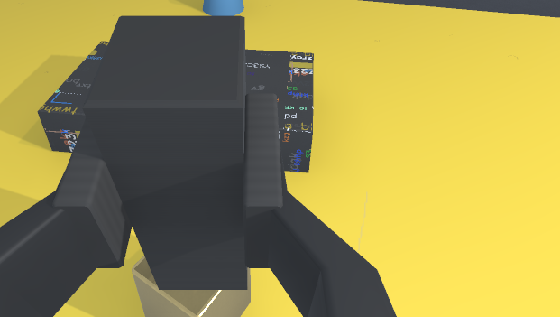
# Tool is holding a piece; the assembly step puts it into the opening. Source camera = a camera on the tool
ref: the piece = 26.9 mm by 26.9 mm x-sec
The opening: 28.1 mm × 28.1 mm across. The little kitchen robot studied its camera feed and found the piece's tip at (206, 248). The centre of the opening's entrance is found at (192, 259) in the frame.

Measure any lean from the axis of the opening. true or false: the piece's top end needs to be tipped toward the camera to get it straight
false
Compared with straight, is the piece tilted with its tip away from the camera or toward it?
It's tilted with its tip away from the camera.
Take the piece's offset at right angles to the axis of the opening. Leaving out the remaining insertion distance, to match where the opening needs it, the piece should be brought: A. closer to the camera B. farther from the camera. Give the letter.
B
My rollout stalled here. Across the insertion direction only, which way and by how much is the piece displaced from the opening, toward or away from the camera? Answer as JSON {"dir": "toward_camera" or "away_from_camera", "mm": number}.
{"dir": "toward_camera", "mm": 4.4}
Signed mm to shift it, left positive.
5.4 mm
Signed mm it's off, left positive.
-5.4 mm
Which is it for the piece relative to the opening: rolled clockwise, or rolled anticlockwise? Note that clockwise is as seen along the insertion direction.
Anticlockwise
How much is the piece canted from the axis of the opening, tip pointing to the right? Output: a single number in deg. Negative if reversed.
+2
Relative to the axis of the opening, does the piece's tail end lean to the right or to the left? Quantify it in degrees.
Left, 2°
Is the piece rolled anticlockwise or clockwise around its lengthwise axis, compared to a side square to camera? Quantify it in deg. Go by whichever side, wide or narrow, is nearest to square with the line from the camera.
Clockwise, 14°
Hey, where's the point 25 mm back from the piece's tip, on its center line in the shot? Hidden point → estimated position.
(199, 209)
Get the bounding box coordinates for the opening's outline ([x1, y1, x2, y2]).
[133, 214, 247, 315]
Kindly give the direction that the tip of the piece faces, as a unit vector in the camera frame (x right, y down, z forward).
[0.00, 0.71, 0.71]
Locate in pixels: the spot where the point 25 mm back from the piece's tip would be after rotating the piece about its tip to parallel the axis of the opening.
(201, 196)
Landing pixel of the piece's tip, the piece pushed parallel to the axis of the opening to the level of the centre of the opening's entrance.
(208, 267)
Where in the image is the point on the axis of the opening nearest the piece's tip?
(189, 240)
